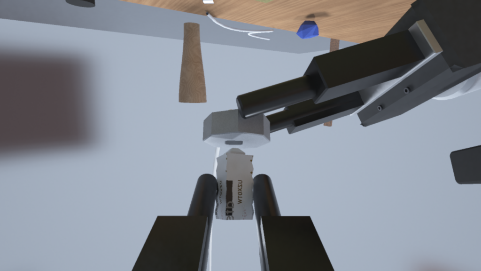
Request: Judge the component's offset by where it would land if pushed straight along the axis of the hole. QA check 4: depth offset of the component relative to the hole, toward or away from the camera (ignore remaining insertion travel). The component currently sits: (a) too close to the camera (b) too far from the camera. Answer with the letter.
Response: a
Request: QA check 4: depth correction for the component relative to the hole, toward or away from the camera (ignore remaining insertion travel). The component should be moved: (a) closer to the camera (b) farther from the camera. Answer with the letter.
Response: b
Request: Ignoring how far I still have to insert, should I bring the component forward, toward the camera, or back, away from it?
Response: I should bring it back.
